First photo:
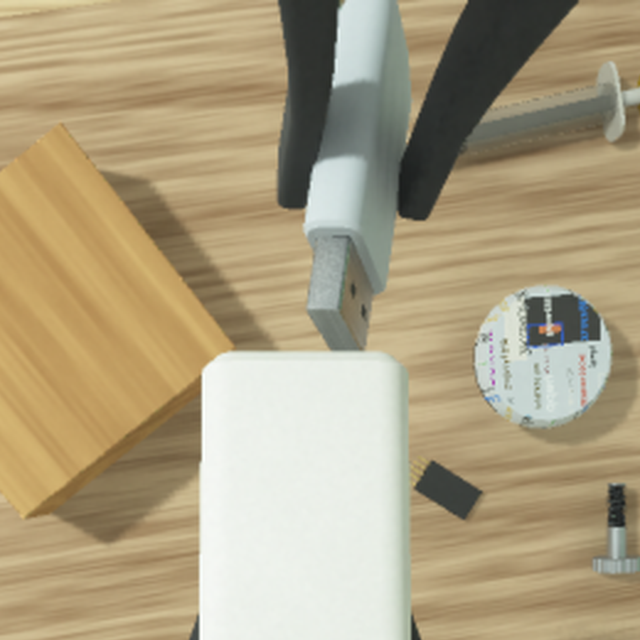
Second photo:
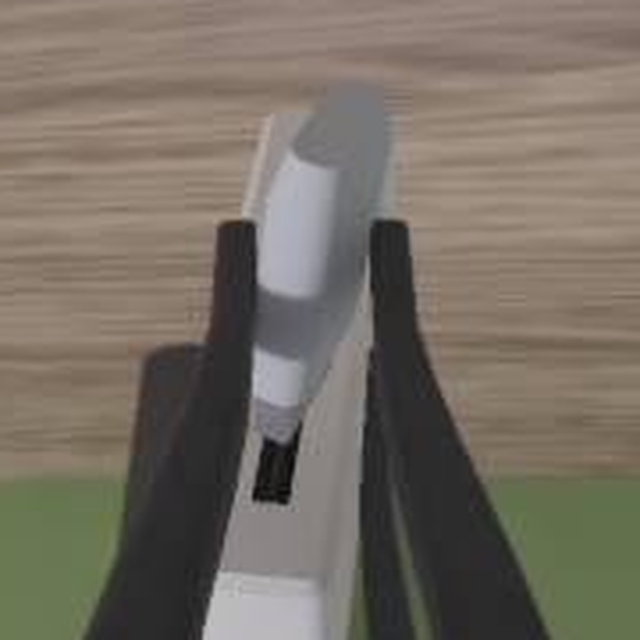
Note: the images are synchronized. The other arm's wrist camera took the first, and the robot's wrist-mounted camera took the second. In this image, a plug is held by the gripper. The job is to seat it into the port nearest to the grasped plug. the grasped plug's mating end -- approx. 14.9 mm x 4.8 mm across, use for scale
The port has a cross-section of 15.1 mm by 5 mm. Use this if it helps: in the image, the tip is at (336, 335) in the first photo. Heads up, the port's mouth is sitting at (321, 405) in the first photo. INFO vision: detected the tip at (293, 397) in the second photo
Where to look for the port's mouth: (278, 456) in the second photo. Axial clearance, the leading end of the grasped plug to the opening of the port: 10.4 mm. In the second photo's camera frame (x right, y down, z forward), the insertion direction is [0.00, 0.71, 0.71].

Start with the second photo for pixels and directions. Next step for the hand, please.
Swing the plug's tail end 8° left and 2° farther from the camera, pivoting on its tip. Twist it 16° counterclockwise, as seen from its tail end. Shift the plug 2 mm left and 1 mm closer to the camera. Then guide it straight in.
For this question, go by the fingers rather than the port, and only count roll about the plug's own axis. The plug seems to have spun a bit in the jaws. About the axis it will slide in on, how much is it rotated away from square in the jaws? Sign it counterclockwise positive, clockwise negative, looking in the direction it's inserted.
-24°
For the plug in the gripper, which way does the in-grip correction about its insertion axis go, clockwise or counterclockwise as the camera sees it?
counterclockwise
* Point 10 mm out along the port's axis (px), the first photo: (320, 332)
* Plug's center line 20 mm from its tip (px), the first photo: (356, 196)
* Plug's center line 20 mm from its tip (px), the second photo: (311, 292)
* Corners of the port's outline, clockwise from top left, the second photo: (268, 410), (304, 413), (289, 504), (250, 501)
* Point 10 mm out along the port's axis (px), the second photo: (275, 408)
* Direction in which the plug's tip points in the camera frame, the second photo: [-0.14, 0.68, 0.71]
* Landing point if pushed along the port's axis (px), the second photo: (295, 447)
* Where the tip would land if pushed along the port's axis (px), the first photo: (336, 409)
